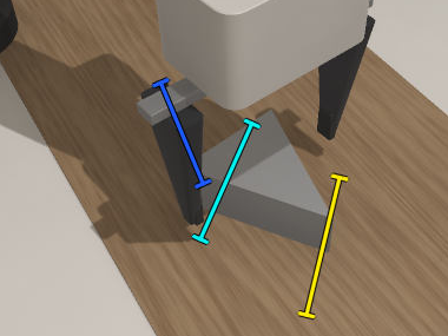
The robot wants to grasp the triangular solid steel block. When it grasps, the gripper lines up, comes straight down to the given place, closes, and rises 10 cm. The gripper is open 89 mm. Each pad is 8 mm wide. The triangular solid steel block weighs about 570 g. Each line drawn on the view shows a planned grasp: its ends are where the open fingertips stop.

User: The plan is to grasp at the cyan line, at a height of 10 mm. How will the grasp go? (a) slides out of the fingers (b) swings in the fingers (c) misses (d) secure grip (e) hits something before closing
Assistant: a
